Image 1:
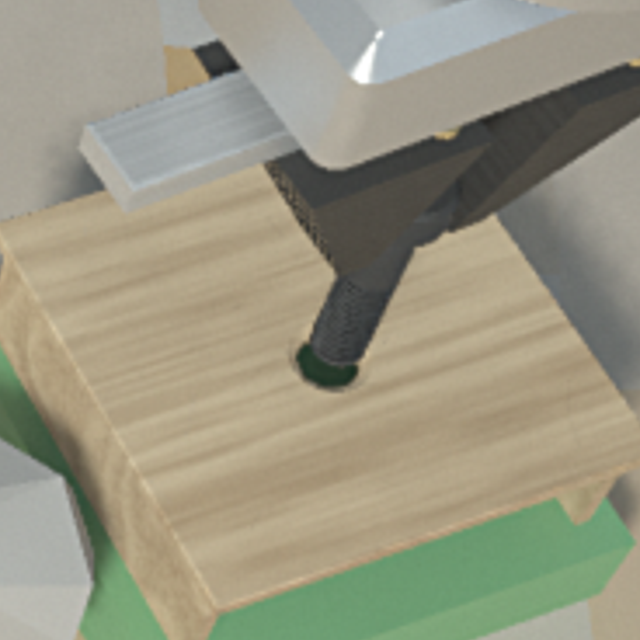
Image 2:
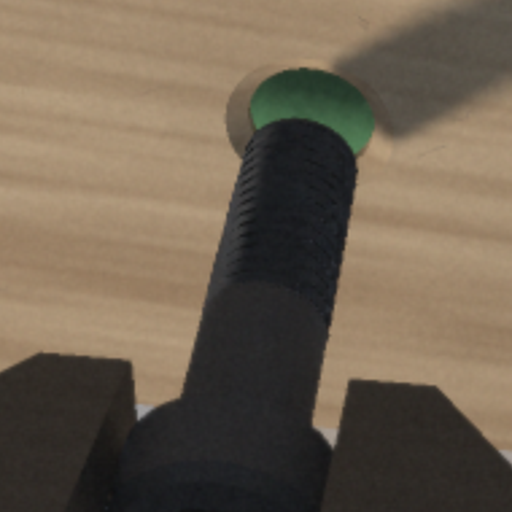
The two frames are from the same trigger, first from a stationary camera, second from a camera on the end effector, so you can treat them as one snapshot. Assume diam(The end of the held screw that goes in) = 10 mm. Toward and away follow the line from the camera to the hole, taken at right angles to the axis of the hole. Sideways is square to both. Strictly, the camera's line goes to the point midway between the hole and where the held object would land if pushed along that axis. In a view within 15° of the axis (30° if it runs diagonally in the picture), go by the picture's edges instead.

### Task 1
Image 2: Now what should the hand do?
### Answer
It's lined up and straight, so slide it straight in.
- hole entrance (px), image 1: [329, 357]
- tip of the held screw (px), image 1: [337, 343]
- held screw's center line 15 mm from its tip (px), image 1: [361, 292]
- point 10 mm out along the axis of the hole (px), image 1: [345, 323]
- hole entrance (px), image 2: [309, 129]
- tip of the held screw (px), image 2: [301, 162]
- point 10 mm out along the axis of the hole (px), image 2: [294, 198]
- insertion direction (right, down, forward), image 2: [-0.03, -0.69, 0.73]
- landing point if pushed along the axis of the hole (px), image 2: [308, 131]
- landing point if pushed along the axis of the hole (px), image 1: [330, 358]
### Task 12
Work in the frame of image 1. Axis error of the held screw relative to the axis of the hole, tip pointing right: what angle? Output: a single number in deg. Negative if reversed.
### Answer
0
